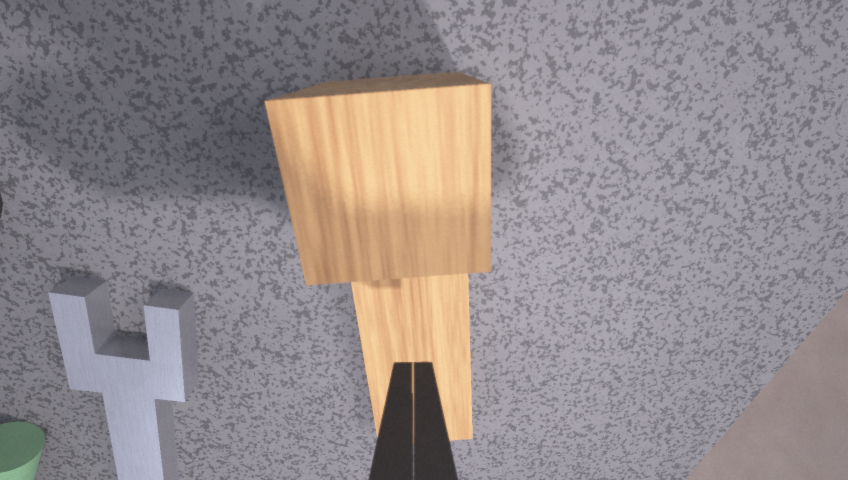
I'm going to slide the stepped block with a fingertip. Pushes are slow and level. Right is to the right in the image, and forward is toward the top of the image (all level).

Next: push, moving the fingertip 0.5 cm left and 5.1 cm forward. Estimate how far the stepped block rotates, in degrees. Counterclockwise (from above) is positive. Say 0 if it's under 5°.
0

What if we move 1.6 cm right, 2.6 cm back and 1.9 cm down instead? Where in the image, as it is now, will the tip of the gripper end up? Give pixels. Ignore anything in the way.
[454, 389]

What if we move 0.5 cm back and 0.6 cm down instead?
[413, 373]

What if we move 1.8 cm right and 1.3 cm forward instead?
[471, 341]
